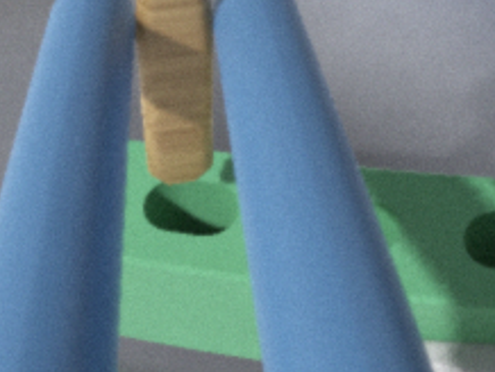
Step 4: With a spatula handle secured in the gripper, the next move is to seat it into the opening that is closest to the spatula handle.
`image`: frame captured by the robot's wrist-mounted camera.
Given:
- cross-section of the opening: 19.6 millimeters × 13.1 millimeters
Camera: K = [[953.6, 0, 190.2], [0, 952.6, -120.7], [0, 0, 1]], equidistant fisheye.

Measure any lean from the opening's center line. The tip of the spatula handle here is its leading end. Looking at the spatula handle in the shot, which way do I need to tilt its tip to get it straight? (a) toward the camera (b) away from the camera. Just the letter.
a
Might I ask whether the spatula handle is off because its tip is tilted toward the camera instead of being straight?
No
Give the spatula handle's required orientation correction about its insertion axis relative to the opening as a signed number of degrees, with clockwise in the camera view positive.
25°
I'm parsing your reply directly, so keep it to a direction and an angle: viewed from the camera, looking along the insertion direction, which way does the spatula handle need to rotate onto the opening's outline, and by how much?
clockwise 25°
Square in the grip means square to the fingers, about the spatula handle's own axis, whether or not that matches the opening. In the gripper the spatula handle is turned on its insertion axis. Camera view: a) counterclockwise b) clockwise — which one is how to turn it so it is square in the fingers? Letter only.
b
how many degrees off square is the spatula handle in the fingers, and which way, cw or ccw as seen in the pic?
7° ccw
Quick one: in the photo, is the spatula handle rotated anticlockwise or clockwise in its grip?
It's rotated anticlockwise in its grip.
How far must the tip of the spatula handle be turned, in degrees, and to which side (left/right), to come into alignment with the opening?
6 degrees, right
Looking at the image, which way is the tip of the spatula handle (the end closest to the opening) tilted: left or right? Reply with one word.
left
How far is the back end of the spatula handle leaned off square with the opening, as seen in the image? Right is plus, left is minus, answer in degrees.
6°
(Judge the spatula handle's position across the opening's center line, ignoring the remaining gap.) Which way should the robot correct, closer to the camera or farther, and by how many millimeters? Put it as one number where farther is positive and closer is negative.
+3 mm
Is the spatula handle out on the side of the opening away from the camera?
No
